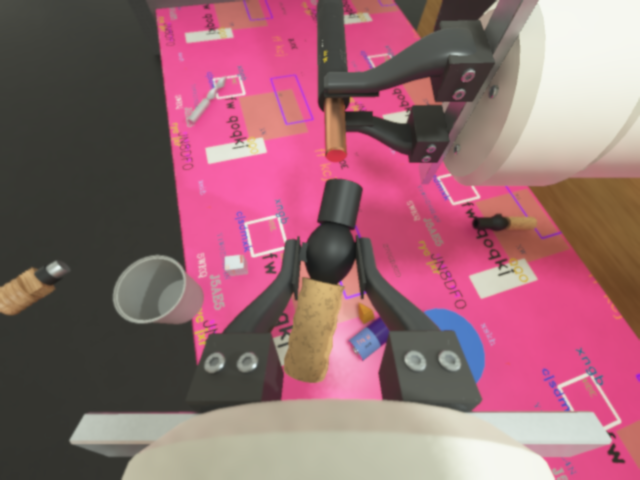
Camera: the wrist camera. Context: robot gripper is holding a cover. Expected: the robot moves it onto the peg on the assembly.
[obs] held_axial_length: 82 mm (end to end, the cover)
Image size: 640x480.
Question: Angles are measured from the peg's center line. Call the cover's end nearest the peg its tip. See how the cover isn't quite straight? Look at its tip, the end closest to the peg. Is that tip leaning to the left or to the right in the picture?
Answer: Right
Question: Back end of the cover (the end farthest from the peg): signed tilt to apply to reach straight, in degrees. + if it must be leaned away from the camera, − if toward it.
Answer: -15°
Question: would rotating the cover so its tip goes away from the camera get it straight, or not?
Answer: yes
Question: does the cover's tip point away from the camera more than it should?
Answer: no
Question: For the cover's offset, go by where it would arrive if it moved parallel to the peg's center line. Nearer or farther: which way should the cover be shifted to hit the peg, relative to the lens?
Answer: Nearer
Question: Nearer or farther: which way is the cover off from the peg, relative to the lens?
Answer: Farther
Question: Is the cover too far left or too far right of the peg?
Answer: right
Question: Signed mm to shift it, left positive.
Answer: 3 mm
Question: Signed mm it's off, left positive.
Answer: -3 mm
